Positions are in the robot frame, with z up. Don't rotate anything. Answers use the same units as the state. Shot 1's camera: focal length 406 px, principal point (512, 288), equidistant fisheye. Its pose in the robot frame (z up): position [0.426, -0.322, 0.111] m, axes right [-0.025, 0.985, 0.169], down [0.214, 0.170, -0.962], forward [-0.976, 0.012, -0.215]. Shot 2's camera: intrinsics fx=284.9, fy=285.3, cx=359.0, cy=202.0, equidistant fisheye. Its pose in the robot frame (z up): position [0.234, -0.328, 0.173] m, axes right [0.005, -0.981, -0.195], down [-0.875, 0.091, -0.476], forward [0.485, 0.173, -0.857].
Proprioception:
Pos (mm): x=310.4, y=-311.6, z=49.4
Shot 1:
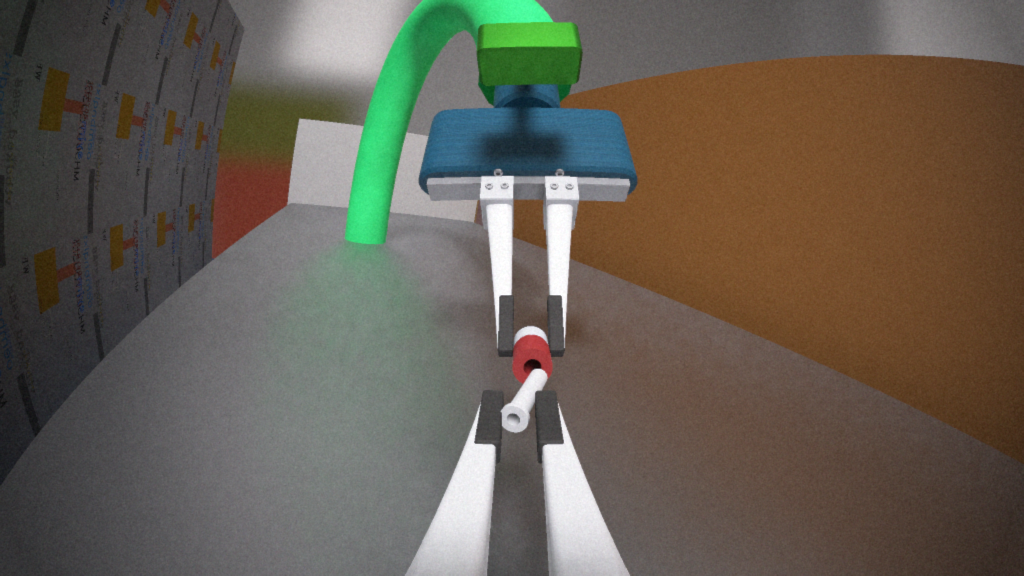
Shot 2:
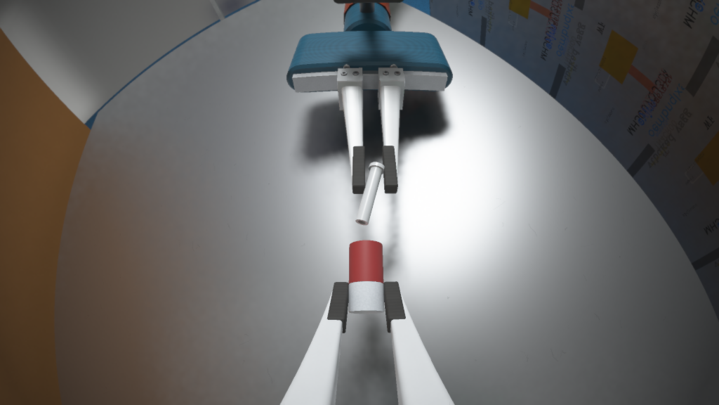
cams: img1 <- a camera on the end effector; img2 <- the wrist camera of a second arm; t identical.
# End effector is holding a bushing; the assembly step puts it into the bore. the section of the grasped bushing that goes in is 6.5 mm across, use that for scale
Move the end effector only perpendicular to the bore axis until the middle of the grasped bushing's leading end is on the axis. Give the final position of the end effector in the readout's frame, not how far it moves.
x=310.4, y=-313.3, z=48.3
